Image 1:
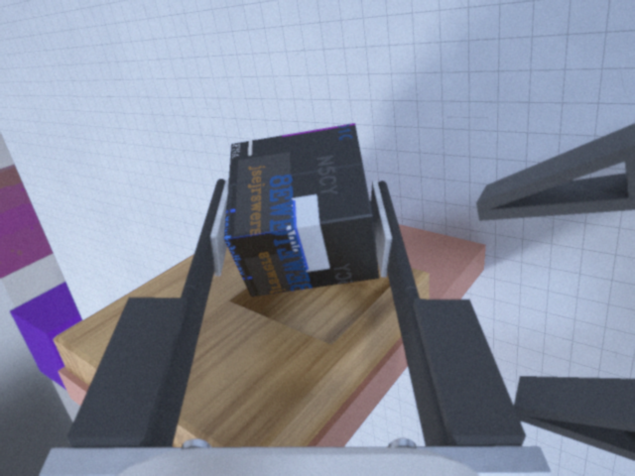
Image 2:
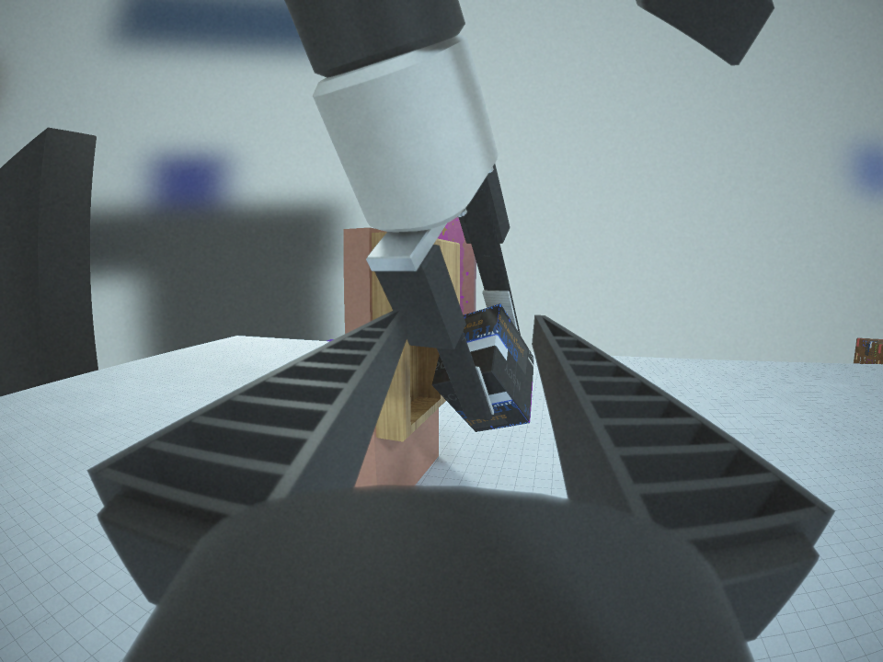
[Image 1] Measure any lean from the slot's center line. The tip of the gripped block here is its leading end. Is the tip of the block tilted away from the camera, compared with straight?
Yes
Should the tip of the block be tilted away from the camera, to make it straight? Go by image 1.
No
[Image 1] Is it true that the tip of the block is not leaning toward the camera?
Yes
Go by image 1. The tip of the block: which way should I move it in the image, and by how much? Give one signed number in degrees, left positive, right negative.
5°
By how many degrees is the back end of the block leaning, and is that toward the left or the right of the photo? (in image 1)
5°, toward the left.
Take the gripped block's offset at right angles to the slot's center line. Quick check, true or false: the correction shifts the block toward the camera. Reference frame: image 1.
True
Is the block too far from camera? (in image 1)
Yes
